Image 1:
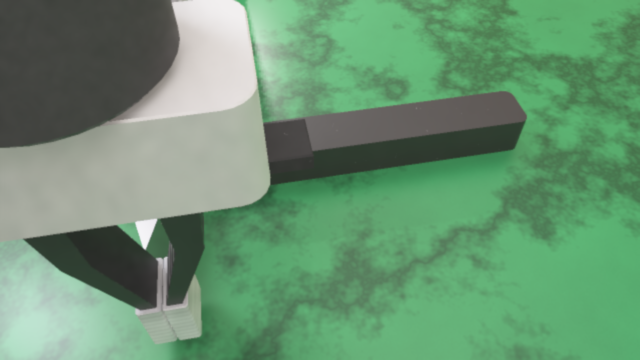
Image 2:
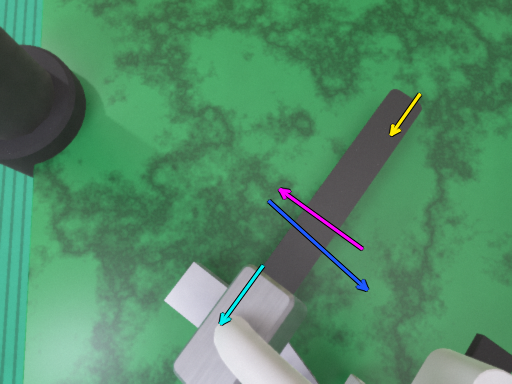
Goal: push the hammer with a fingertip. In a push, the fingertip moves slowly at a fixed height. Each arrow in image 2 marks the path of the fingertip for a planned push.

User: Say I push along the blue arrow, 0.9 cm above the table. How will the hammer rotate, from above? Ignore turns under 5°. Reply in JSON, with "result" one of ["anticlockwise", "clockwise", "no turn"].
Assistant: {"result": "clockwise"}
